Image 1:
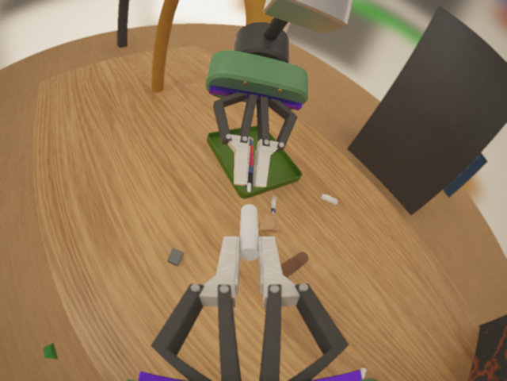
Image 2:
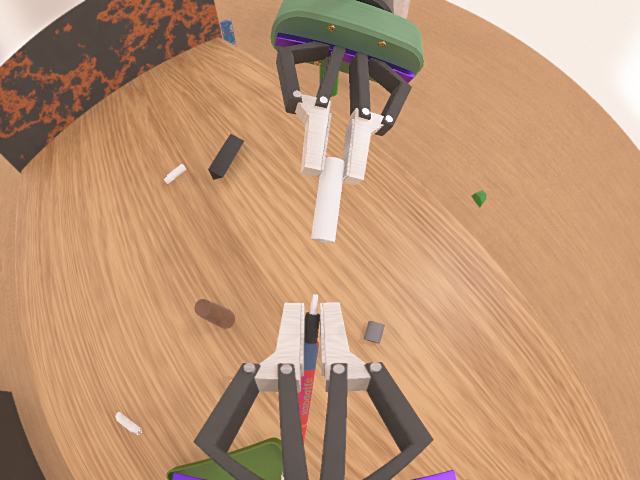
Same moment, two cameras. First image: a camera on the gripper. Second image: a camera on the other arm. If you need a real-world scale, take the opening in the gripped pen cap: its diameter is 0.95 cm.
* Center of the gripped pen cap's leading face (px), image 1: [249, 210]
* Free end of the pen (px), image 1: [249, 190]
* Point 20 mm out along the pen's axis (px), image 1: [249, 204]
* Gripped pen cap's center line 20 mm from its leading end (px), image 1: [249, 228]
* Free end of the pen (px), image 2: [315, 294]
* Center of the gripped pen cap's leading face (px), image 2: [322, 240]
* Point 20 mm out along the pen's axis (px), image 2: [320, 256]
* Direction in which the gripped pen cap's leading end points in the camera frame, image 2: [-0.13, 0.99, -0.10]
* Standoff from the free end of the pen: 28.4 mm
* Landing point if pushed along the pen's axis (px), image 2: [315, 294]
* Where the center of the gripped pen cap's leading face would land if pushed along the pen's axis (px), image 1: [249, 190]
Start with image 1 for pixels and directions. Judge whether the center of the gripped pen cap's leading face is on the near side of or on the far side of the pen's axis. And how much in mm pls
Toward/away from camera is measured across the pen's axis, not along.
0.0 mm
